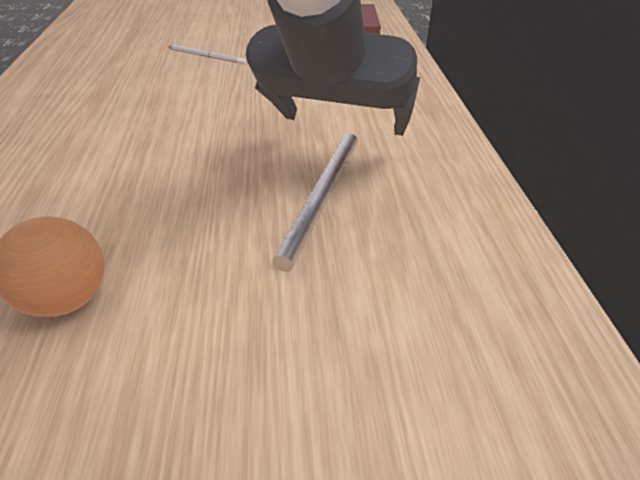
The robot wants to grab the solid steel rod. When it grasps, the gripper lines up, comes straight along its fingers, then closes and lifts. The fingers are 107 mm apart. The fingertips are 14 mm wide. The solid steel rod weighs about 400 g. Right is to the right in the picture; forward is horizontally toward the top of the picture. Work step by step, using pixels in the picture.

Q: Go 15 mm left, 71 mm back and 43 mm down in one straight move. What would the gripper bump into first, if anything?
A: Path of the gripper's tip: (344, 121) to (330, 195)
Height above the table: 41 mm to -2 mm
After 73 mm, a finger hits the table at (384, 201).
Answer: The table
